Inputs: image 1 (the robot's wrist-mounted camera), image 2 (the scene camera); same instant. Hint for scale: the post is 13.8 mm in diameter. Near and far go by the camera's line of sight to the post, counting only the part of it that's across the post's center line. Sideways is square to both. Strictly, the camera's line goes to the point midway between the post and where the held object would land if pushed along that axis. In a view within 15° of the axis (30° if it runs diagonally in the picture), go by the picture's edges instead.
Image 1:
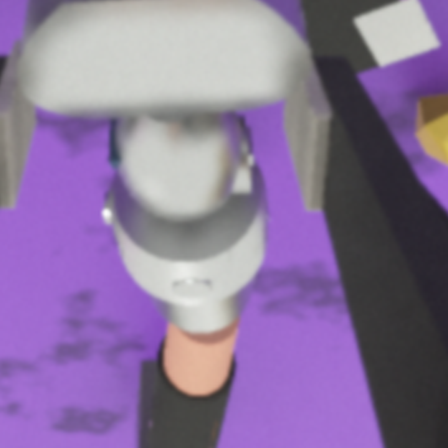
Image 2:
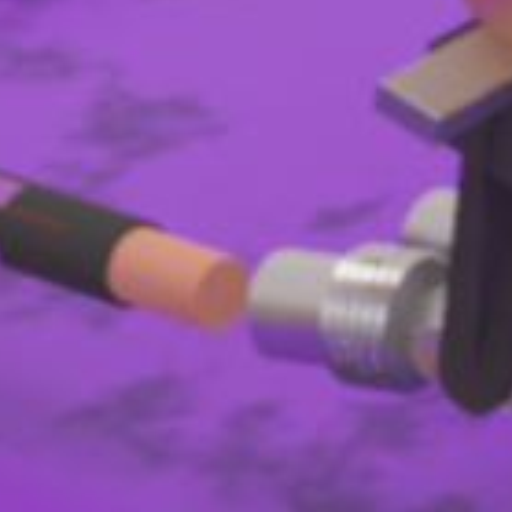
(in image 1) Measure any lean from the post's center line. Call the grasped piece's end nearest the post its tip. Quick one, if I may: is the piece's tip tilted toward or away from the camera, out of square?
Away

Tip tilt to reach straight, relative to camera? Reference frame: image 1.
6.1° toward the camera.

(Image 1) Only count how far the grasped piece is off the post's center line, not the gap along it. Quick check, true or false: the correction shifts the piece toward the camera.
False

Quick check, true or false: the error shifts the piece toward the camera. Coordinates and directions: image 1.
True

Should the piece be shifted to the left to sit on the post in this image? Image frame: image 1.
No

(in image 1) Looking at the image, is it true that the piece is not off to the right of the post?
Yes
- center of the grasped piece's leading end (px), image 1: (200, 277)
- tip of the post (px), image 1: (205, 308)
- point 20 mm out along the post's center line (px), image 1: (215, 253)
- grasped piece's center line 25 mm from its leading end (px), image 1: (189, 209)
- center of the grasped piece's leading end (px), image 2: (280, 303)
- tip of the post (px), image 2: (222, 294)
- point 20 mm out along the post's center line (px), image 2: (302, 321)
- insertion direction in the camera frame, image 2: [-0.82, -0.16, 0.54]
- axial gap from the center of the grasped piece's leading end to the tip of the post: 12.5 mm
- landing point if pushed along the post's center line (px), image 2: (231, 287)
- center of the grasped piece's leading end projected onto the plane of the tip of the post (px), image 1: (194, 310)
